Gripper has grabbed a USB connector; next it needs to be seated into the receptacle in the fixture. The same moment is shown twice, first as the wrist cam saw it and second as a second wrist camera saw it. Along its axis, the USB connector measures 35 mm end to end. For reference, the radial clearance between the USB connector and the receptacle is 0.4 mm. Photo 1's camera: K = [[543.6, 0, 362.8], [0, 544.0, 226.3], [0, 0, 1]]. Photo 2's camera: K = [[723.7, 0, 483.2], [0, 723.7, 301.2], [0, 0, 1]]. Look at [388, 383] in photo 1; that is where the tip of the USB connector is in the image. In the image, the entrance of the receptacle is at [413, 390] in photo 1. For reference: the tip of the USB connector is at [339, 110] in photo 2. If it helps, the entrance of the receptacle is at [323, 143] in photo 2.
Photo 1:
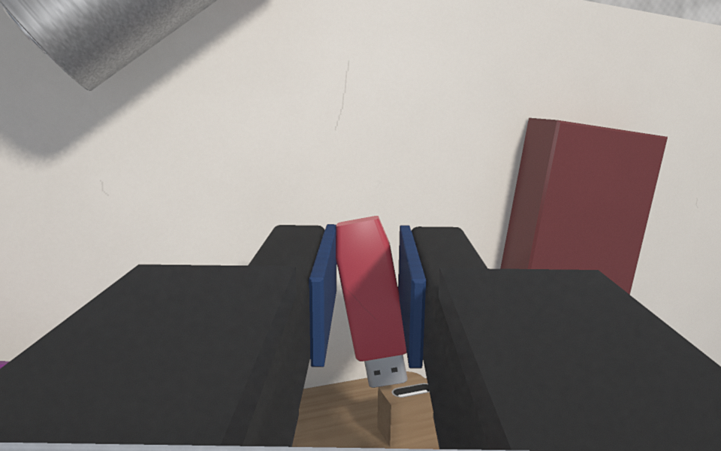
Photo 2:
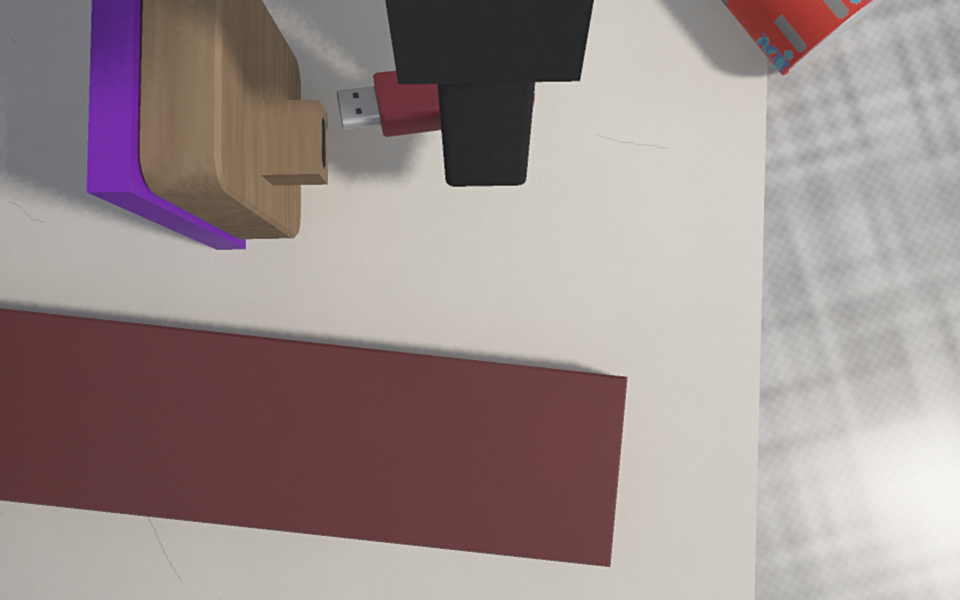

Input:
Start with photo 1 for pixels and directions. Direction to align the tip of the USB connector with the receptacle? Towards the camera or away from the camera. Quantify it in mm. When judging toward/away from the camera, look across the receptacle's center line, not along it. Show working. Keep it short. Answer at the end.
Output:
Photo 1: tip at [388, 383], receptacle at [413, 390]
Photo 2: tip at [339, 110], receptacle at [323, 143]
Let g be the gap along the axis, d the offset away from photo 1's camera, and s the offset to the right in photo 1
s ≈ -5.3 mm
In photo 1 it looks 1.1 mm out along the axis: 0.86 g + 0.51 d + 0.01 s = 1.1
In photo 2 it looks -5.7 mm across the axis (down is positive): 0.67 d + 0.74 s = -5.7
Solving: g = 2.9 mm, d = -2.7 mm
Answer: 2.7 mm away

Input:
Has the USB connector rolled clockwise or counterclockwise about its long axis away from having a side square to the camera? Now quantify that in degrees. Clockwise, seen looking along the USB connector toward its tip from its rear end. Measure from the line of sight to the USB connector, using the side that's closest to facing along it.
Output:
3° clockwise

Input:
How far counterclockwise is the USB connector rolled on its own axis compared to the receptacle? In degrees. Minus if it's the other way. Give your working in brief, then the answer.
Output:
Across its tip, its midline runs from [369, 386] to [407, 380]
Matched to the receptacle, that would run from [370, 389] to [405, 377]
So it's rolled about 20° clockwise
Answer: -20

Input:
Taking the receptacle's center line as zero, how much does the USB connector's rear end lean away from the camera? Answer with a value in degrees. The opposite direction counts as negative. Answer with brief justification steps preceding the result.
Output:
If it were straight, the USB connector would be seen about 60° from end-on
It's seen about 64° from end-on
Its rear end leans 64 - 60 = 4° away from the camera, so its tip points towards the camera
Answer: +4
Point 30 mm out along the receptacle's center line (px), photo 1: [417, 257]
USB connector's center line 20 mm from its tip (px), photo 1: [371, 293]
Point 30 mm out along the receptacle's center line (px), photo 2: [490, 140]
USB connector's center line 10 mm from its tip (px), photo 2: [394, 103]
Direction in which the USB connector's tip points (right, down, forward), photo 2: [-0.97, 0.16, -0.15]
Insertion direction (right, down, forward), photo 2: [-1.00, 0.02, -0.01]
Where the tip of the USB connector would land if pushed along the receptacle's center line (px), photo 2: [323, 110]
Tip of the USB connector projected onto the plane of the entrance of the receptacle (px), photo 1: [388, 395]
